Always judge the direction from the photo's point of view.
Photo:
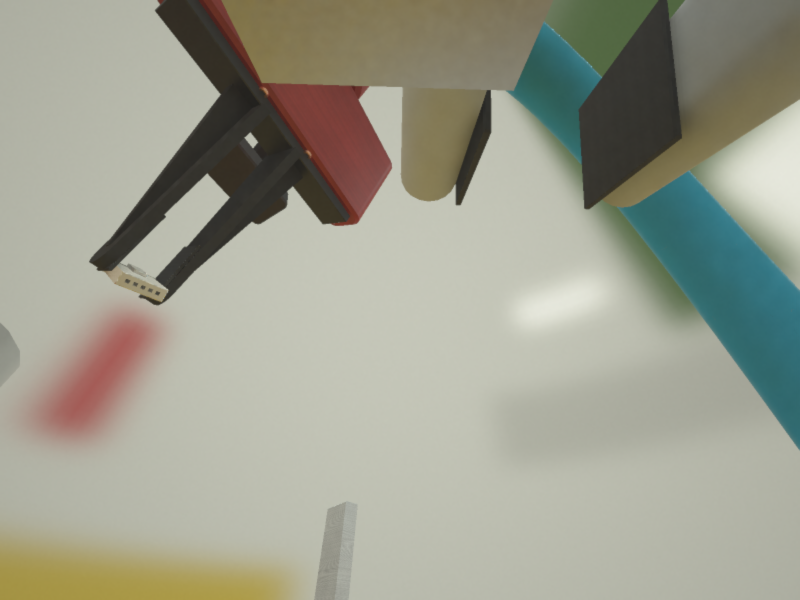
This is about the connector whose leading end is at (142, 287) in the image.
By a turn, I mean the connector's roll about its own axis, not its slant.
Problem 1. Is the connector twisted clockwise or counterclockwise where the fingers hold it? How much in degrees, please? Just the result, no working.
Counterclockwise, 13°
